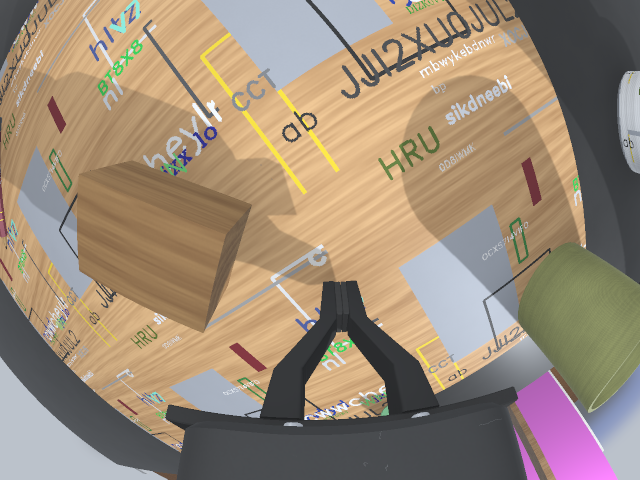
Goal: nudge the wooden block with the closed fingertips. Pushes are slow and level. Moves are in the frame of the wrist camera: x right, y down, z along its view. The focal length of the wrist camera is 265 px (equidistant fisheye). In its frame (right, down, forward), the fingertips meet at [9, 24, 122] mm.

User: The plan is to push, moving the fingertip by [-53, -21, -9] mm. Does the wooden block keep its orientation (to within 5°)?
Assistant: Yes.

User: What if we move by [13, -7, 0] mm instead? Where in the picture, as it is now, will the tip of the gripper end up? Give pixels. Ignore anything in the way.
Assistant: [366, 277]

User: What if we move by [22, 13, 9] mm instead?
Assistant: [380, 312]
